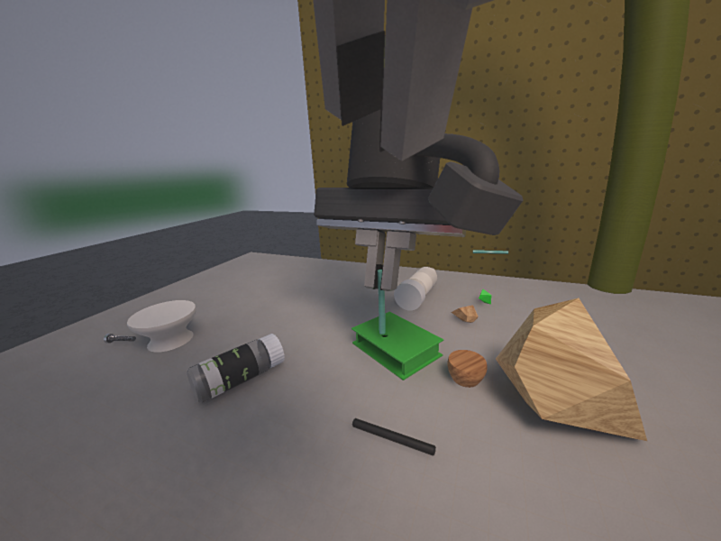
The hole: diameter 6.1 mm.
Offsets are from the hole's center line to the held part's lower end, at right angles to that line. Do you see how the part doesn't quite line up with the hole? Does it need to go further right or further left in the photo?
It needs to go further right.
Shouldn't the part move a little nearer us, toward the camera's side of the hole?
No
